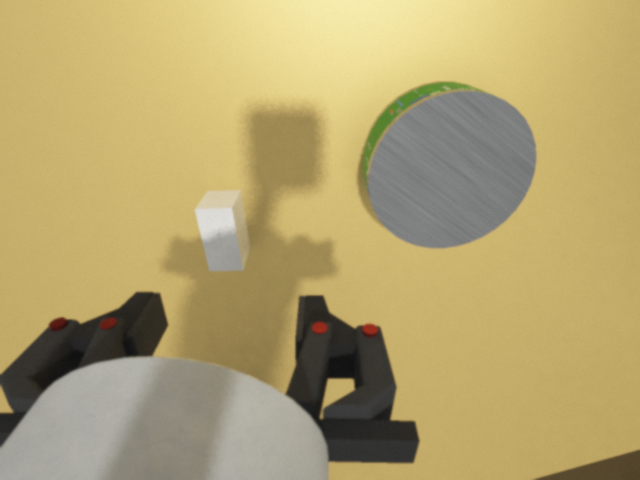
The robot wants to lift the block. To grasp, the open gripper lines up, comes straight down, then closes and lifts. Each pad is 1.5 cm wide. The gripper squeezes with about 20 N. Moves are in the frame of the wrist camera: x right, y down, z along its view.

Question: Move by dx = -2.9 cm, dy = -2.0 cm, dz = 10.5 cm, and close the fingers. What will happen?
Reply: It's held firmly, and lifts cleanly.

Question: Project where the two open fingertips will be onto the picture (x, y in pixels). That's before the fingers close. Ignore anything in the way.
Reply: (188, 246) and (262, 248)

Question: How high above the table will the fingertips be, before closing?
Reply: 1.4 cm
